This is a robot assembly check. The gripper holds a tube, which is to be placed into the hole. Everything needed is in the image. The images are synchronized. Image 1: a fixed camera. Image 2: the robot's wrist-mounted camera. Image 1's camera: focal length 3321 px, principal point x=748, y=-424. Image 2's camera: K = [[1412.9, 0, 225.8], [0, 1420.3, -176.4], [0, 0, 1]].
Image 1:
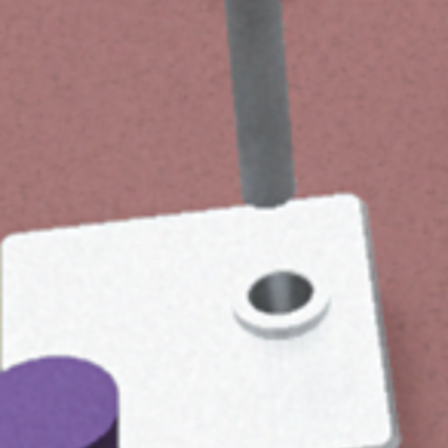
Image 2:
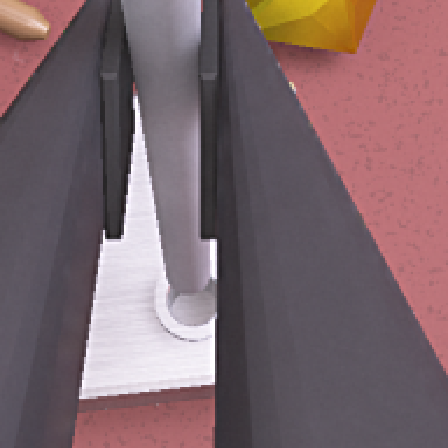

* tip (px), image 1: x=268, y=192
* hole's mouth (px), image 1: x=280, y=292
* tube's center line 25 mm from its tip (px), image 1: x=256, y=44
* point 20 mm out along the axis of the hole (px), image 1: x=271, y=179
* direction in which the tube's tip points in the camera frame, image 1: [-0.01, 0.87, 0.49]
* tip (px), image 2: x=188, y=271
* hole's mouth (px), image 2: x=193, y=297
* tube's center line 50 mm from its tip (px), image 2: x=179, y=183
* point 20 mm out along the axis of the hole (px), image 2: x=190, y=271
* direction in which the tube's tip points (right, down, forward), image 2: [0.00, 0.50, 0.86]
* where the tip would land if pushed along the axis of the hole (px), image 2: x=191, y=295
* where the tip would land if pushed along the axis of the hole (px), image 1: x=277, y=294
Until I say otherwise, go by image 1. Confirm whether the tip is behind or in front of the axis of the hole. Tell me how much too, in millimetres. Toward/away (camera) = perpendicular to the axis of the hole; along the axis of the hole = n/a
in front, 0.4 mm
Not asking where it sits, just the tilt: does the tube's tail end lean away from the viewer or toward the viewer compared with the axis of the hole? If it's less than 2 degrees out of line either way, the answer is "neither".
neither
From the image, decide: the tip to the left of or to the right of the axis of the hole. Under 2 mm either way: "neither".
neither
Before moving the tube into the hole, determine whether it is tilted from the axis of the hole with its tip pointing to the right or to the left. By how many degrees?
0 degrees
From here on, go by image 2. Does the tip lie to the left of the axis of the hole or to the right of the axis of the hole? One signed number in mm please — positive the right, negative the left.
-0.5
